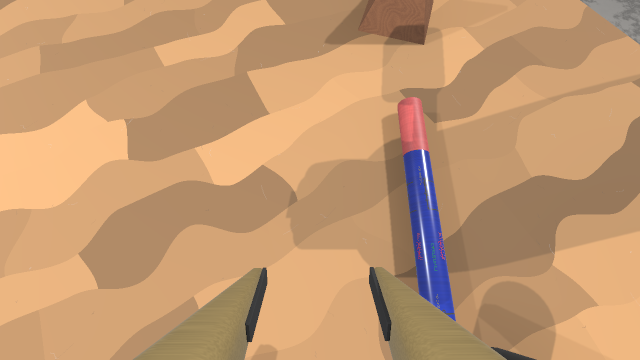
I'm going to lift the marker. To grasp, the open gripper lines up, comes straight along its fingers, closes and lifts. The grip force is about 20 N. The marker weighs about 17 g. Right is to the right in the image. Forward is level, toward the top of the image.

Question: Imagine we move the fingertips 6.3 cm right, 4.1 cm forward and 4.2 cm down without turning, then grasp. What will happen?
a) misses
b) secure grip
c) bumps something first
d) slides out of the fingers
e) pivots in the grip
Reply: b
